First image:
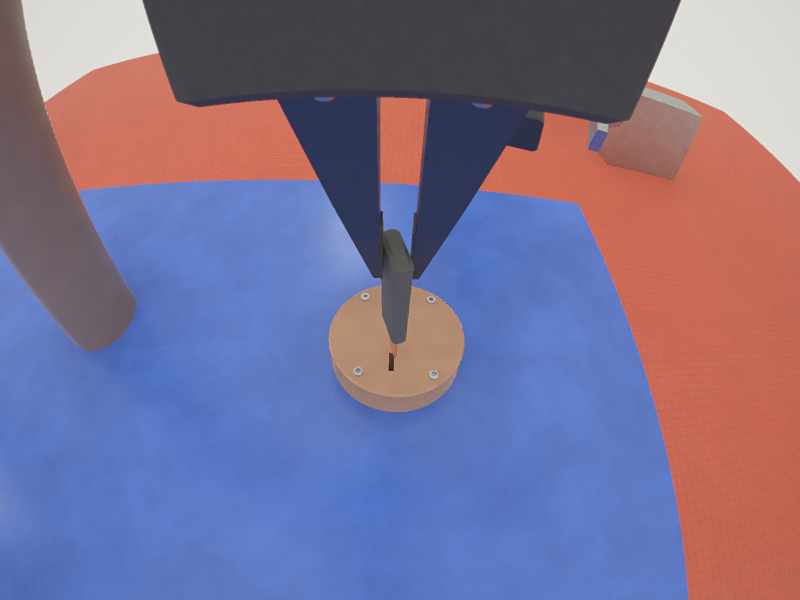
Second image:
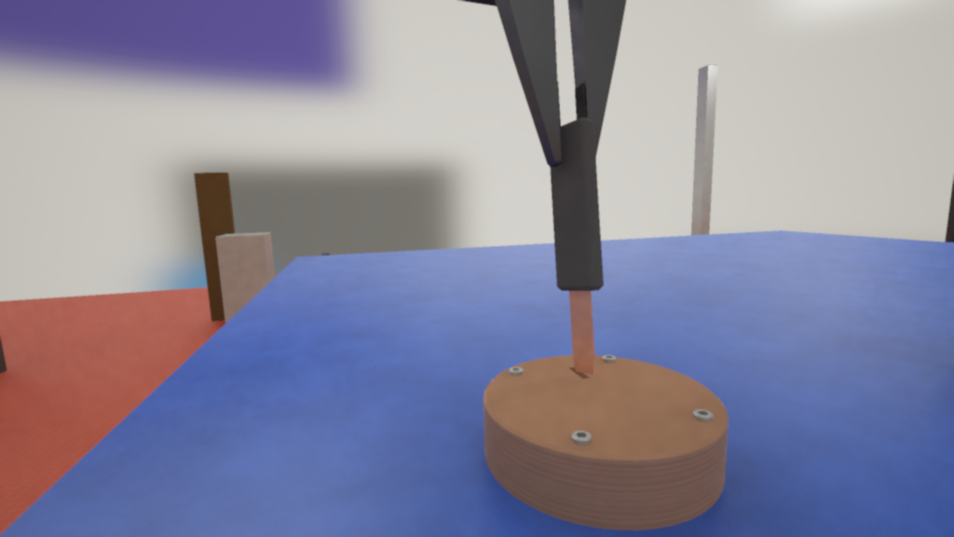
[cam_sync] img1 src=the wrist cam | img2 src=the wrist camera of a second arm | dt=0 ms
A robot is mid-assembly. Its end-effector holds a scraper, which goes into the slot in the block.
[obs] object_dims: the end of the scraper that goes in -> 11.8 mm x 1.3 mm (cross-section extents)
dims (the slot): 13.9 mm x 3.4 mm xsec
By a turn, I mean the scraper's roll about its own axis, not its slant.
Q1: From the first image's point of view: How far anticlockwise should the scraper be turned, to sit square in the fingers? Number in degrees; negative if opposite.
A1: -20
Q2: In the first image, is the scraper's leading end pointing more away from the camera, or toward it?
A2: away
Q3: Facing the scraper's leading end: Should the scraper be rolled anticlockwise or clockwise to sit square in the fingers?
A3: anticlockwise
